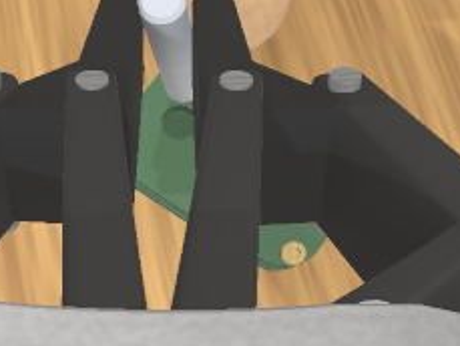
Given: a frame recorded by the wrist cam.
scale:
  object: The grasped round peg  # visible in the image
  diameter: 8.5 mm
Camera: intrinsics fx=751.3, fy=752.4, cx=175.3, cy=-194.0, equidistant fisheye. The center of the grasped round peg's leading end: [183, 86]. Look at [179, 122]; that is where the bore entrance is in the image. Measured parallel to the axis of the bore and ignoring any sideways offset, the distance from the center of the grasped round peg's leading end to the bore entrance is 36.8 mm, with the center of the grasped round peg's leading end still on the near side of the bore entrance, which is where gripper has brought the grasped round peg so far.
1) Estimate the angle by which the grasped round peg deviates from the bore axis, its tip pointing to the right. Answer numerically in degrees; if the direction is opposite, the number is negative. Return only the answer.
5

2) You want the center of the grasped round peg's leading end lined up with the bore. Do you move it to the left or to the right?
Left

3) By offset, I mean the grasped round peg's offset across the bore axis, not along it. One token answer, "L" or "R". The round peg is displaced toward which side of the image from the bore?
R

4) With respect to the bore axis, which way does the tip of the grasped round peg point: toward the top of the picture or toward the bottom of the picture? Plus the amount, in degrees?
0°
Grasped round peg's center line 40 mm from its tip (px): [166, 20]
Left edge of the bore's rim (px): [161, 122]
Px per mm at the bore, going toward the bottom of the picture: 3.4
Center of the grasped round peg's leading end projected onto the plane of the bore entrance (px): [182, 125]
